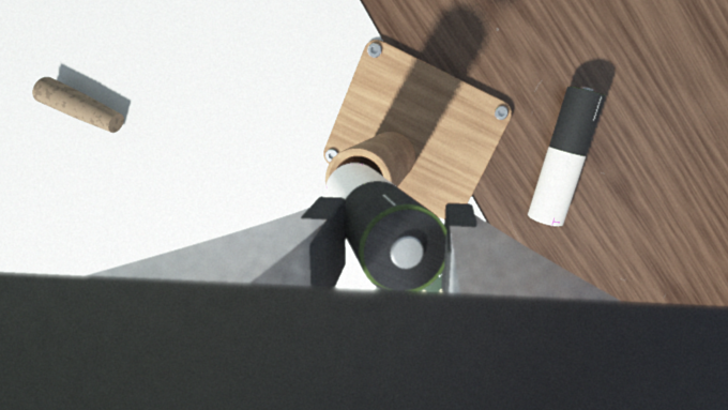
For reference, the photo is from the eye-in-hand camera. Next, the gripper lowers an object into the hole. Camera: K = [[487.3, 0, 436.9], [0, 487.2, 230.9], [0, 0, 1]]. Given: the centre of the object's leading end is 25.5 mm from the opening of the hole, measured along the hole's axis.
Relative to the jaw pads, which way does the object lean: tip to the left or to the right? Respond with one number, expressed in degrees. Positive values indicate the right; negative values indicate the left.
-18
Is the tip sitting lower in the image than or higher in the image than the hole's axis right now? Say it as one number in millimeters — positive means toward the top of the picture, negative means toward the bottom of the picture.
1
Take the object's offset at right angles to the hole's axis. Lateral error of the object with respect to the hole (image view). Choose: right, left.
Right
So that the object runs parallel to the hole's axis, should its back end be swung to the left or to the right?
Left
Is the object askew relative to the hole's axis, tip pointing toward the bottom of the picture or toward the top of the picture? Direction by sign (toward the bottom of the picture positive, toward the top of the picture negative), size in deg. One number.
1
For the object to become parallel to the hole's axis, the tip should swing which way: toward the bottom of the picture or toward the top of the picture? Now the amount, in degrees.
1° up
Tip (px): (354, 191)
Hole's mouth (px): (358, 181)
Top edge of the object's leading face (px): (353, 163)
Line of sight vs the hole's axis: 17°
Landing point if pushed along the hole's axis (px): (371, 178)
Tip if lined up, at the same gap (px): (339, 196)
